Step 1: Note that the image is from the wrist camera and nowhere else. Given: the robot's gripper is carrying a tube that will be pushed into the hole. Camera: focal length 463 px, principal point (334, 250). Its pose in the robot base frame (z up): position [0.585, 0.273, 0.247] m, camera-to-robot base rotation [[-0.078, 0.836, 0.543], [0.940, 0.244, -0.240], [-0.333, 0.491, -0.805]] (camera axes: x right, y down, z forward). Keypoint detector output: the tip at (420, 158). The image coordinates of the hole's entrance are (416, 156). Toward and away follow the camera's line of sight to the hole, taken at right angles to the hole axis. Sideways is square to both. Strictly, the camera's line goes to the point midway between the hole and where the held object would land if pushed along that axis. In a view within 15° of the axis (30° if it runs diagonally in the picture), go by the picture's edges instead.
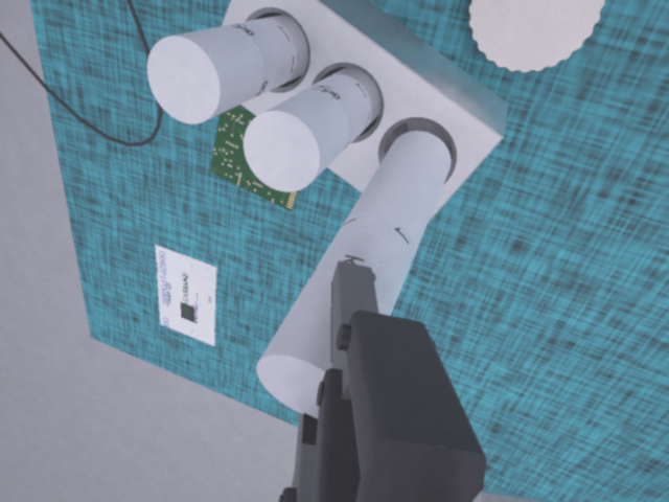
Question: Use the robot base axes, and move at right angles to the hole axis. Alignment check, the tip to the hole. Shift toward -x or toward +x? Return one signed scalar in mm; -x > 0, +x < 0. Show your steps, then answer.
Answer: Move to the right ≈ -1.7 mm, along [0.31, 0.95, 0.00]
Move further from the camera ≈ 1.0 mm, along [0.95, -0.31, 0.00]
x: -1.7 × 0.31 + 1.0 × 0.95 = 0.4 mm
Answer: -0.4

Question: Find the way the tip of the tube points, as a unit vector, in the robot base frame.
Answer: [-0.19, 0.04, -0.98]

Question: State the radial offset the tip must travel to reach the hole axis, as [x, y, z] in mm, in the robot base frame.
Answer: [0.4, -2.0, 0.0]

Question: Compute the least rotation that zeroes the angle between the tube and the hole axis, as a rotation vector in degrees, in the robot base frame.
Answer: [-2, -11, 0]

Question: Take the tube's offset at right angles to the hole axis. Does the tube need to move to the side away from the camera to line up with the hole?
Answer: Yes

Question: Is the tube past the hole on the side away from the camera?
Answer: No

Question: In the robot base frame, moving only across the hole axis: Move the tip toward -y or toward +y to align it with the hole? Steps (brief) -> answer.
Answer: Move to the right ≈ -1.7 mm, along [0.31, 0.95, 0.00]
Move further from the camera ≈ 1.0 mm, along [0.95, -0.31, 0.00]
y: -1.7 × 0.95 + 1.0 × -0.31 = -1.9 mm
Answer: -y

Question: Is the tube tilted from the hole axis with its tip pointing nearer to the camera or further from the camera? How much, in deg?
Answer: 11° nearer

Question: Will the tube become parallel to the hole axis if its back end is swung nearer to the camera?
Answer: yes

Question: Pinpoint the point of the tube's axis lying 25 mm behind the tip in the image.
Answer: (403, 190)

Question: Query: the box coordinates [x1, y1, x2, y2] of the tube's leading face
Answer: [393, 132, 448, 182]

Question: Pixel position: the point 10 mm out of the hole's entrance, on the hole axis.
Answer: (411, 164)

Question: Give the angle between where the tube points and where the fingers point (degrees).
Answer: 24

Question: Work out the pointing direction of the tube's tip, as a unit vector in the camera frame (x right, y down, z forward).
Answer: [0.38, -0.63, 0.68]

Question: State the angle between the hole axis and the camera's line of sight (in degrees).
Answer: 21

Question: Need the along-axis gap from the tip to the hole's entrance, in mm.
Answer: 2.4

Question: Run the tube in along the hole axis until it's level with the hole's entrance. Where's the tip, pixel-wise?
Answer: (421, 156)

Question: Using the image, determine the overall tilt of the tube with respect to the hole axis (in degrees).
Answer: 11
